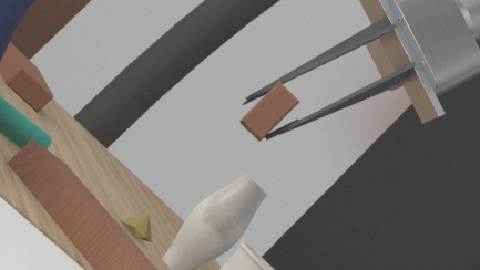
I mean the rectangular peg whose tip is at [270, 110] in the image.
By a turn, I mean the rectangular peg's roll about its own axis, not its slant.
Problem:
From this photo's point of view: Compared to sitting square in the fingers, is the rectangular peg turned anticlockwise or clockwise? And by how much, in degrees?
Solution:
Anticlockwise, 18°

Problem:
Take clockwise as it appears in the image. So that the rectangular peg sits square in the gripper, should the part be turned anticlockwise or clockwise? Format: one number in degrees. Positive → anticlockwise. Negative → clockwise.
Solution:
-18

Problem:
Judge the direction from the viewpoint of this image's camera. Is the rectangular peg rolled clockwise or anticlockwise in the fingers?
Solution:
Anticlockwise
